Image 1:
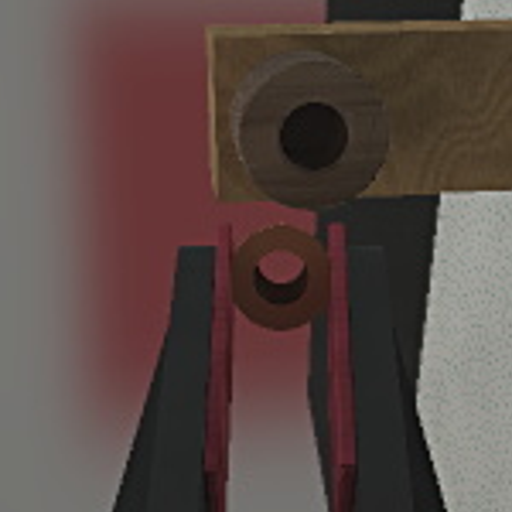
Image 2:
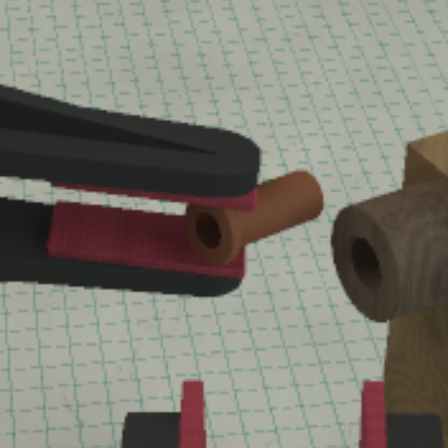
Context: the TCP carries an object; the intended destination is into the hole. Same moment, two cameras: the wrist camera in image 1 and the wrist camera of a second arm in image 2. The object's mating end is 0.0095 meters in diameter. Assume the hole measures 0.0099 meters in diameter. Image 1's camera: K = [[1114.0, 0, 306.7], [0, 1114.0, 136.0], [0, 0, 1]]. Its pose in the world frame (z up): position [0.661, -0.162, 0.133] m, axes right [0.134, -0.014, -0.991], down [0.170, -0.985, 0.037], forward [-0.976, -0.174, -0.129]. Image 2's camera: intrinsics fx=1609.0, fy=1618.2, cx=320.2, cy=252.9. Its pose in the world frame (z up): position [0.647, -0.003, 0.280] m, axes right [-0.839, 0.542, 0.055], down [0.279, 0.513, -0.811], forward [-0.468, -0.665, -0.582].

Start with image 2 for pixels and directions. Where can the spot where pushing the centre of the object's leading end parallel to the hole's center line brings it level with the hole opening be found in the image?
(312, 192)
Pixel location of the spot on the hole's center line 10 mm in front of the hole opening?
(316, 281)
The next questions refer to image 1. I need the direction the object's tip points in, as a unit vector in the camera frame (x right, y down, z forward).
[-0.02, 0.02, 1.00]
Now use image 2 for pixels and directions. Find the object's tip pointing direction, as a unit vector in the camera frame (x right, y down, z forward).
[0.71, -0.28, 0.64]
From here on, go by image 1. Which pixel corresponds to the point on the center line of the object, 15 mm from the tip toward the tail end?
(280, 270)
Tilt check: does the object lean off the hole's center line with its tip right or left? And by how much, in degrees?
6 deg right
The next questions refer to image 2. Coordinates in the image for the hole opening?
(363, 265)
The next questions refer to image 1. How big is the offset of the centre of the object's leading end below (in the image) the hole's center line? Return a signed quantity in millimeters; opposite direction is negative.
+17.4
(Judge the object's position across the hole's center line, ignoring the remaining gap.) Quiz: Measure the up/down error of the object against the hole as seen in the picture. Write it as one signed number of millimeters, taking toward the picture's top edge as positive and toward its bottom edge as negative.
-17.4 mm
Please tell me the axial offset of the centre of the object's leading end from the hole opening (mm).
1.6
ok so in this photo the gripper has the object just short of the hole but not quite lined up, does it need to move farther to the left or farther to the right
farther to the right
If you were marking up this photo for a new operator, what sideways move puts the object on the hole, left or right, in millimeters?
Right, 5.1 mm
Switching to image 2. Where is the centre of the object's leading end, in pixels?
(305, 194)
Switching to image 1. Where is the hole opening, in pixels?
(314, 137)
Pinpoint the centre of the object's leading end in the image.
(281, 259)
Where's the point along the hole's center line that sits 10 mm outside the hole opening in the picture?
(325, 149)
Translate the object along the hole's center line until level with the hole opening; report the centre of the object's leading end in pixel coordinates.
(279, 256)
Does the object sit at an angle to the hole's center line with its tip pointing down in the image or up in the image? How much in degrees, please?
11 deg down
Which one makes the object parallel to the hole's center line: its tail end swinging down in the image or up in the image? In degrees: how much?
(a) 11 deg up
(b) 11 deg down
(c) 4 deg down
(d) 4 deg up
b
